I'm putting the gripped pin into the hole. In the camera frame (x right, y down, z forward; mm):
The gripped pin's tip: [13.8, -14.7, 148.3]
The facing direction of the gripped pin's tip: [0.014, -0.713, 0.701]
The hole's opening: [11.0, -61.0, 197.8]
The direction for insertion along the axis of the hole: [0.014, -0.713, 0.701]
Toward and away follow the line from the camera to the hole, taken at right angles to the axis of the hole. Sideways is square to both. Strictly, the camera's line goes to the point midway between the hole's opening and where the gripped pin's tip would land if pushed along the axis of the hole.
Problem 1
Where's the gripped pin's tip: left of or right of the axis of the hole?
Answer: Right
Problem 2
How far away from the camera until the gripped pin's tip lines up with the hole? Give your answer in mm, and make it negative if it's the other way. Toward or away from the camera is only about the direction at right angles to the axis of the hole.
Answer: 2.5
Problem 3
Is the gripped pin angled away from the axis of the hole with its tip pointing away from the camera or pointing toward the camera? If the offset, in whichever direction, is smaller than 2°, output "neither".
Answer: neither
